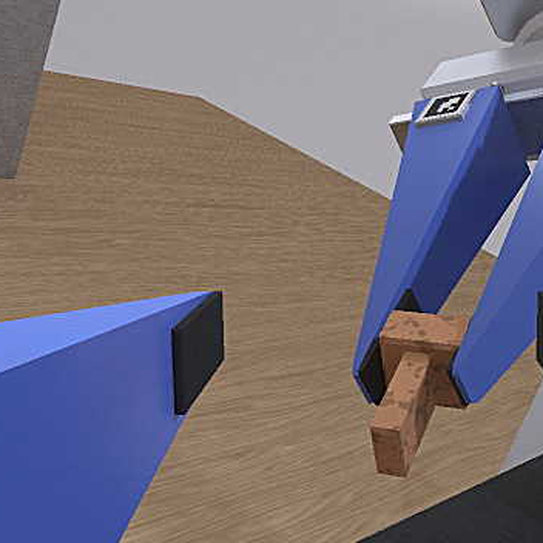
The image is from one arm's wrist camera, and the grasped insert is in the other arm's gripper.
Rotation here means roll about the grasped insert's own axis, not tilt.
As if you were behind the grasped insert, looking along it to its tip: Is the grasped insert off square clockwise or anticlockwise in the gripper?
Anticlockwise
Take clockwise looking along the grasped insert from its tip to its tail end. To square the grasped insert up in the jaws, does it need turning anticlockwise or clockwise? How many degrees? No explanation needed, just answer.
Anticlockwise, 15°
